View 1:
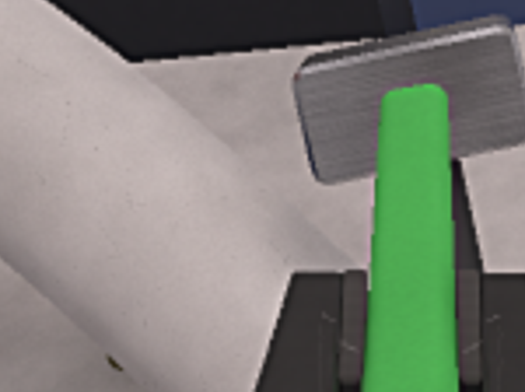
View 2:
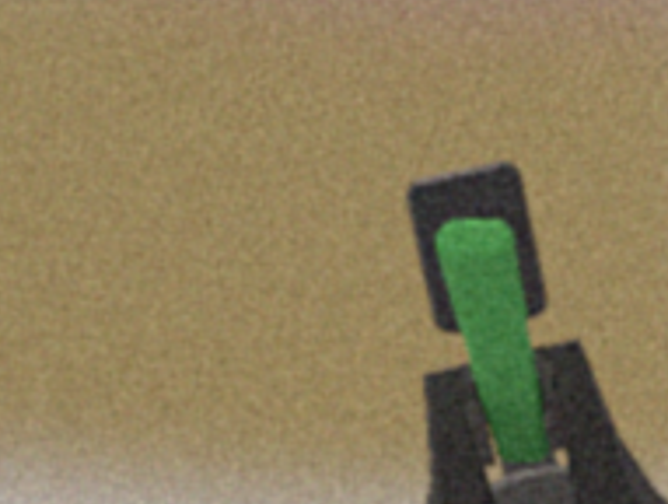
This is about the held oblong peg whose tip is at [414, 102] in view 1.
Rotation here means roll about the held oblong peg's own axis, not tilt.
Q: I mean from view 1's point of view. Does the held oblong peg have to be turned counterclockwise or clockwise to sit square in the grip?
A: Clockwise
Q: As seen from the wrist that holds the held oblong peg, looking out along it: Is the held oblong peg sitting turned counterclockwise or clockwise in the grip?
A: Counterclockwise
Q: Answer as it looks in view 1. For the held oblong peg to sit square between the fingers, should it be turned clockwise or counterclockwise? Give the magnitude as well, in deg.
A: 11° clockwise
